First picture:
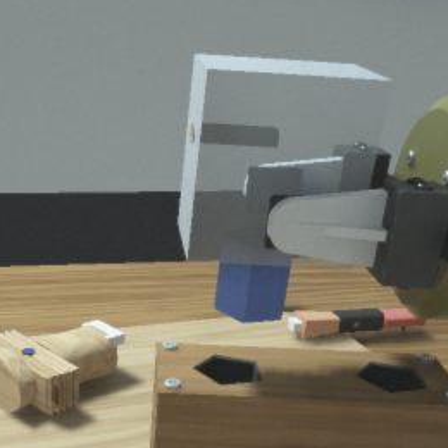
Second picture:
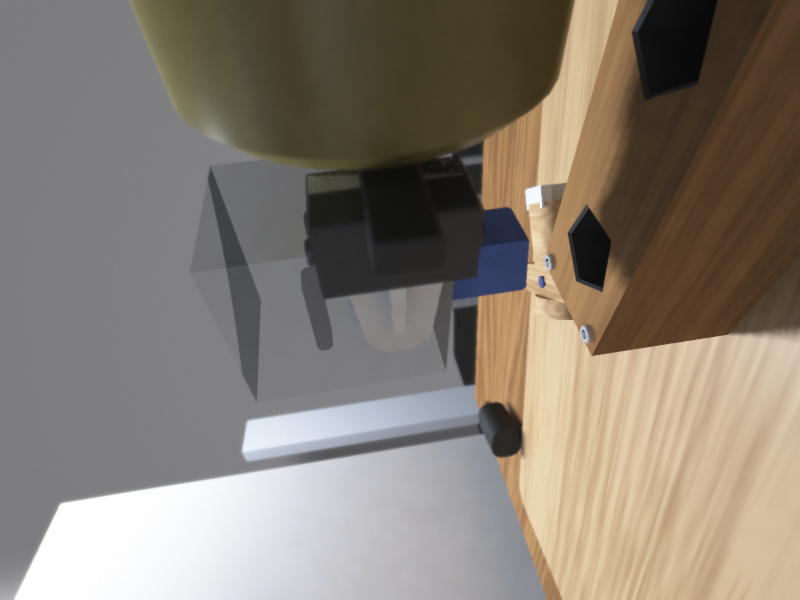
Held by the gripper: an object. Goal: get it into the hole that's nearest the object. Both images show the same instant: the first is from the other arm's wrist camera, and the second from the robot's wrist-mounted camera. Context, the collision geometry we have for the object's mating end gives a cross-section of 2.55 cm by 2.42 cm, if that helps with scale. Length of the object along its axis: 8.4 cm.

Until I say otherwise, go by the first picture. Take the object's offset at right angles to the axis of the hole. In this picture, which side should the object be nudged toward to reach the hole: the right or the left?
It should be nudged toward the left.
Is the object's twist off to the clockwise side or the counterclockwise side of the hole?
counterclockwise
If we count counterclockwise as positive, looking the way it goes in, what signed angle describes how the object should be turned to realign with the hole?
-2°
